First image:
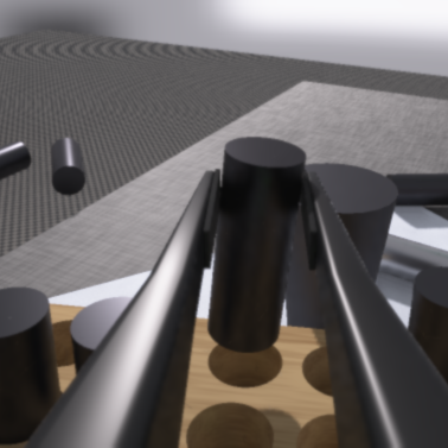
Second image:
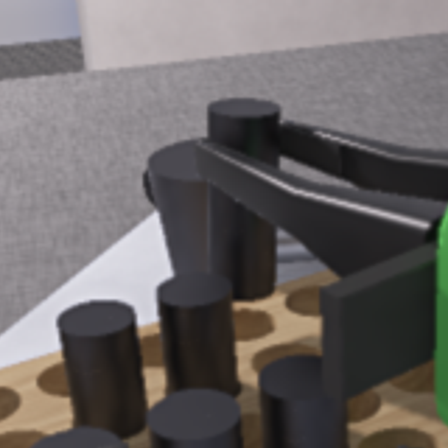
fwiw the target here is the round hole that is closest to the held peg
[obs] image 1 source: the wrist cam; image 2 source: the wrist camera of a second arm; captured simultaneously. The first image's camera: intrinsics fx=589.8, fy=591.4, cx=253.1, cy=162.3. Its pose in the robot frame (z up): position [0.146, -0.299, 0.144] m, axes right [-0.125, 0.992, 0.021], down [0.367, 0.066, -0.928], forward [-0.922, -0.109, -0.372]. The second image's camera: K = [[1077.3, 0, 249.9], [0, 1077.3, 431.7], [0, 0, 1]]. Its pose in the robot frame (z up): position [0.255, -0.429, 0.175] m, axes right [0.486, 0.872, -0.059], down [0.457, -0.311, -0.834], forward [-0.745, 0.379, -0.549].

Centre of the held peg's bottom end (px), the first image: (243, 328)
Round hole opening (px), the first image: (245, 360)
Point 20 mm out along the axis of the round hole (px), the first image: (246, 293)
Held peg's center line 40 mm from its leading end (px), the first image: (262, 178)
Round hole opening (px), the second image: (242, 324)
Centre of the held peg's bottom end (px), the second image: (242, 288)
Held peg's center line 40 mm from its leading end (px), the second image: (243, 133)
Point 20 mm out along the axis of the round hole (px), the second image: (237, 255)
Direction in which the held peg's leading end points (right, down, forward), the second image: [-0.01, 0.86, 0.51]
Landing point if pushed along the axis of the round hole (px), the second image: (244, 328)
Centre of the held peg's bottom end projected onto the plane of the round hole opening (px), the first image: (242, 366)
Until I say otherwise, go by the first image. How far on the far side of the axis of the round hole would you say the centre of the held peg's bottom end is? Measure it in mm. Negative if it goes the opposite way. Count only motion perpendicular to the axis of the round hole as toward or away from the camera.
-2.1
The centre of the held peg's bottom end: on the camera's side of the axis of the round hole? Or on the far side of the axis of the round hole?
Camera's side
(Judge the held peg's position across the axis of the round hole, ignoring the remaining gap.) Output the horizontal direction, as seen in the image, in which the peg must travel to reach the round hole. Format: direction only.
right
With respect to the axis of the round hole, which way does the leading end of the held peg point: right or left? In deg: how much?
Left, 5.1°
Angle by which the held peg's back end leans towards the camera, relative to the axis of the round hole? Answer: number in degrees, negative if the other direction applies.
0.1
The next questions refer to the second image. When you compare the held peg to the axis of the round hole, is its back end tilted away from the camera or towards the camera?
Away
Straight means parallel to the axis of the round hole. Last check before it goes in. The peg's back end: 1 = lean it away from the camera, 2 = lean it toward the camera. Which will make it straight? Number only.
2
